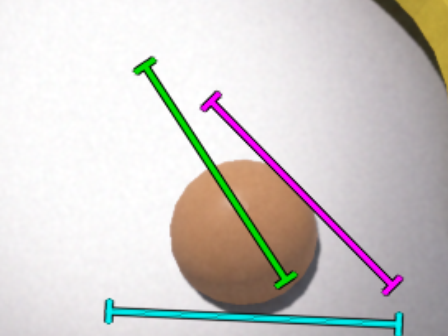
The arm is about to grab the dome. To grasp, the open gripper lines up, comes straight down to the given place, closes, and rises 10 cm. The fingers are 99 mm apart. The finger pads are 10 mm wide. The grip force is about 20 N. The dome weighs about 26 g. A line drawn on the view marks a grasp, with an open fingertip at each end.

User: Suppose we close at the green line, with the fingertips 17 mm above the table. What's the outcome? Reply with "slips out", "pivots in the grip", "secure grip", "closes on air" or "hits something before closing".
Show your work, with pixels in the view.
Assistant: Open fingertips: [144, 65] and [285, 280]
Way in: clear.
The fingers overlap it by 10 mm from their tips.
They meet a corner or a slope.
That's too steep for friction to hold.
Answer: slips out
